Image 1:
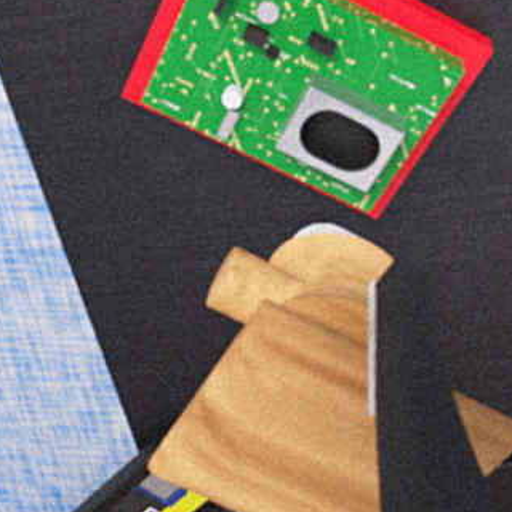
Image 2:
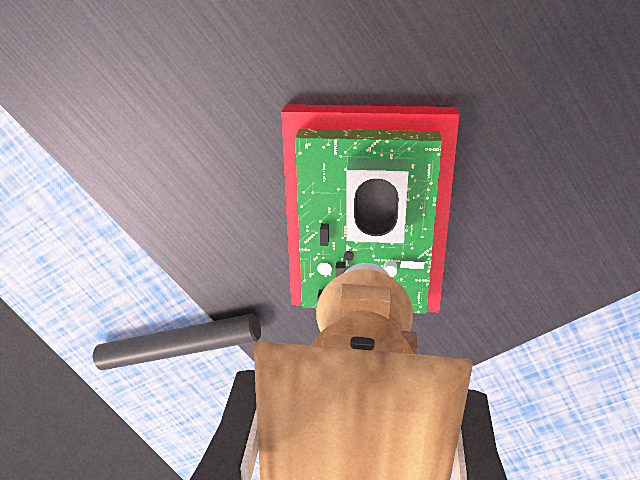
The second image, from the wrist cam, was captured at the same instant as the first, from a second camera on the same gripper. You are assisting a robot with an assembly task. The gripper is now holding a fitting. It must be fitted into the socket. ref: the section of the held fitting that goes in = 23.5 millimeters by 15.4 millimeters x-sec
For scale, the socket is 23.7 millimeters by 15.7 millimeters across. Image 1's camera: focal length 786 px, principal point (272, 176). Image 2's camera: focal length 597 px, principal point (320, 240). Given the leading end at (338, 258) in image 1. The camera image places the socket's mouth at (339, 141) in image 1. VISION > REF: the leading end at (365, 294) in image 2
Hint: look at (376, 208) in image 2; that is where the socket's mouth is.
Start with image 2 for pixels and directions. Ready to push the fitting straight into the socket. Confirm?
Not yet. Turn the fitting 2° anticlockwise, as seen from its rear end. Shift the fitting 1.6 mm to the right and 1.0 mm further from the camera. Then push it straight in.
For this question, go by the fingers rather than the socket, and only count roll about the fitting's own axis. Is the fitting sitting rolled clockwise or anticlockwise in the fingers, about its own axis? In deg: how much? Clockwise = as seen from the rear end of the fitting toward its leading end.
0°
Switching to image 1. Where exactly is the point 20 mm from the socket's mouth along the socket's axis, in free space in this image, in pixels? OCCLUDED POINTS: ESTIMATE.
(337, 176)
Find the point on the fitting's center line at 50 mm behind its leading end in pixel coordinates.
(329, 429)
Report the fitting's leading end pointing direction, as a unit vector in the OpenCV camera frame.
[0.11, -0.50, 0.86]
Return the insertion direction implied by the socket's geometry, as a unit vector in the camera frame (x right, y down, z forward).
[0.11, -0.50, 0.86]
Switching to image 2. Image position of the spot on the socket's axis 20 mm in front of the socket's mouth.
(374, 233)
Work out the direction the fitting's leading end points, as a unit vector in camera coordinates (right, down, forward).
[0.11, -0.50, 0.86]
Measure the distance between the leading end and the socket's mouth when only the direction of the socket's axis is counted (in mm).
58.8 mm
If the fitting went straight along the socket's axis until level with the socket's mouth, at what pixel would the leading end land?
(372, 205)
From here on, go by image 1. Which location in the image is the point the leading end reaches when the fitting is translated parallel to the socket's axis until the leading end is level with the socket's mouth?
(345, 139)
